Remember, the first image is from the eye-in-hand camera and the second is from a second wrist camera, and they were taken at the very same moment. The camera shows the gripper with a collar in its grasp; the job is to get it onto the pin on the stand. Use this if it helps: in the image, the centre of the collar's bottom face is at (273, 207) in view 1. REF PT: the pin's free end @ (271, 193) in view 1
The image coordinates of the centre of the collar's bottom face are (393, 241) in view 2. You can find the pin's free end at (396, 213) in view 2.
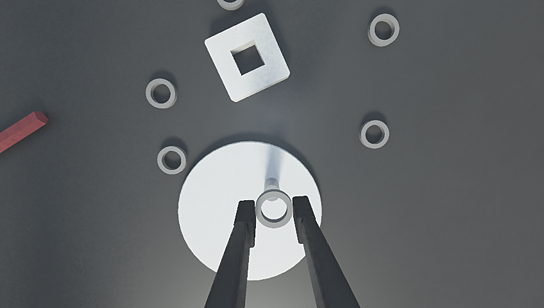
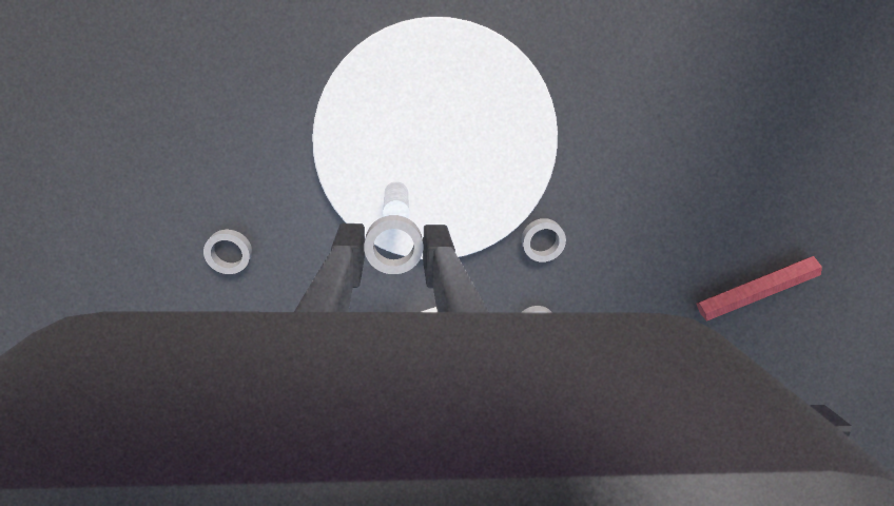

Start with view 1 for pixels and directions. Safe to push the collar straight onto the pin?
Yes. It's lined up and straight, so push it straight on.
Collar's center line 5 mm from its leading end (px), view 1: (274, 209)
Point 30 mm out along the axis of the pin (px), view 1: (272, 206)
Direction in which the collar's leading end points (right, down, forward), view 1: [-0.02, -0.14, 0.99]
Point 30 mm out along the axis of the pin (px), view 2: (396, 243)
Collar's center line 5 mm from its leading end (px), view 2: (393, 247)
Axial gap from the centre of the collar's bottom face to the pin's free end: 29.2 mm
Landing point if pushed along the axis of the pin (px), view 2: (394, 212)
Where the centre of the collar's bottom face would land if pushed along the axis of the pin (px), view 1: (273, 193)
